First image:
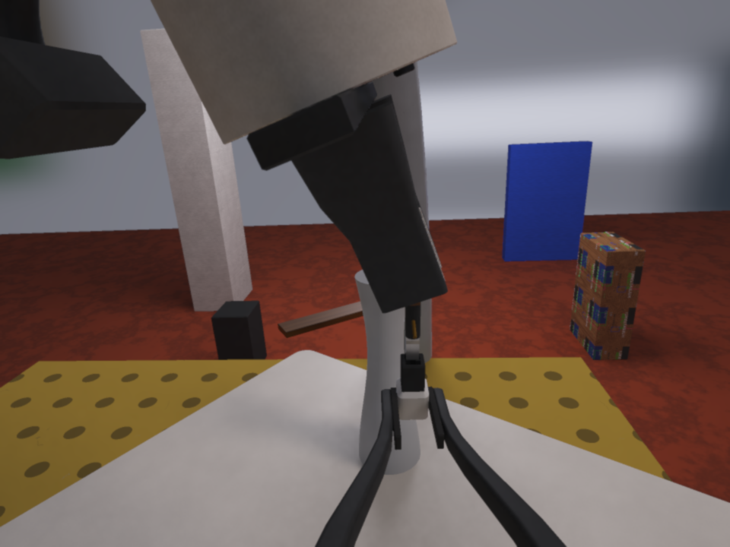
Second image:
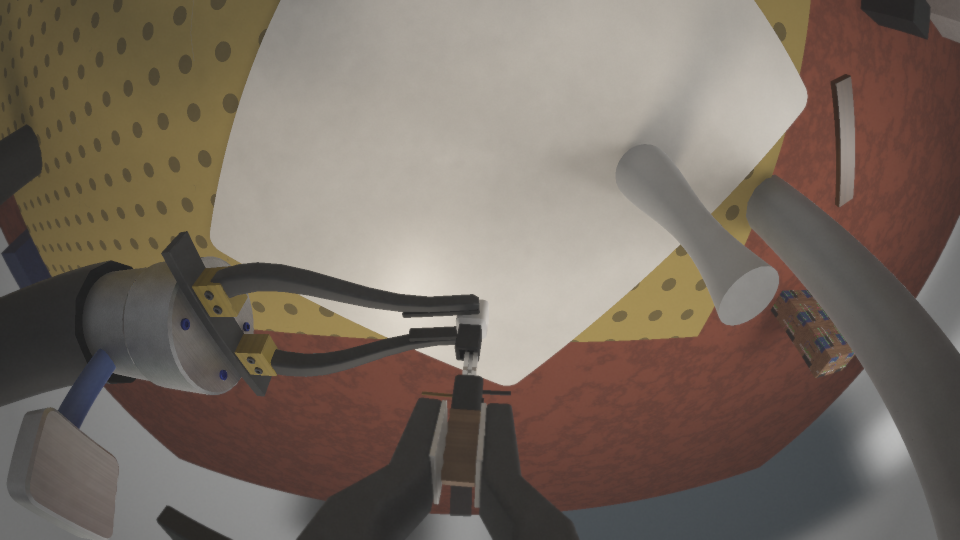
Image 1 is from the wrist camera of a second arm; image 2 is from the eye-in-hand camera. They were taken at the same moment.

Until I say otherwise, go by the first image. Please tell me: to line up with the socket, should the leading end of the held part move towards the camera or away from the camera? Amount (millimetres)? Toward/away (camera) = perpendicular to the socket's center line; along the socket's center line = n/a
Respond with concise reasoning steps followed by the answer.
The first image: tip at [412, 356], socket at [412, 359]
The second image: tip at [471, 355], socket at [466, 354]
Let g be the gap along the axis, d the offset away from the first image's camera, and s the offset to the right in the first image
s ≈ -0.1 mm
In the first image it looks 1.2 mm out along the axis: 0.8 g + 0.61 d = 1.2
In the second image it looks 1.7 mm across the axis (right is positive): 1.0 d + 0.07 s = 1.7
Solving: g = 0.2 mm, d = 1.7 mm
=> 1.7 mm towards
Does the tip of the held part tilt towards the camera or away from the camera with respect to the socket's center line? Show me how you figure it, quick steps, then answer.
If it were straight, the held part would be seen about 53° from end-on
It's seen about 56° from end-on
Its tail end leans 56 - 53 = 3° away from the camera, so its tip points towards the camera
=> towards
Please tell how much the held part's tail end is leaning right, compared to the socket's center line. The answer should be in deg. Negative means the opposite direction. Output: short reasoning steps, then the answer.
Tip at [412, 356]
10 mm back along its center line: [412, 331]
If it were straight, that would be at [412, 332]
The difference has a component of 0.1 px left
At about 2.94 px/mm, that's 0.1 / 2.94 = 0.0 mm
Its tail end leans asin(0.0 / 10) = 0° that way
=> 0
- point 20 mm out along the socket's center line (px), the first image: [413, 310]
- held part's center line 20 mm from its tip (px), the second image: [466, 405]
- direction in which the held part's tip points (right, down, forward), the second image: [0.07, -0.62, 0.78]
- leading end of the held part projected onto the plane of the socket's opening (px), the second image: [471, 355]
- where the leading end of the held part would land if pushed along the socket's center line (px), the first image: [412, 356]
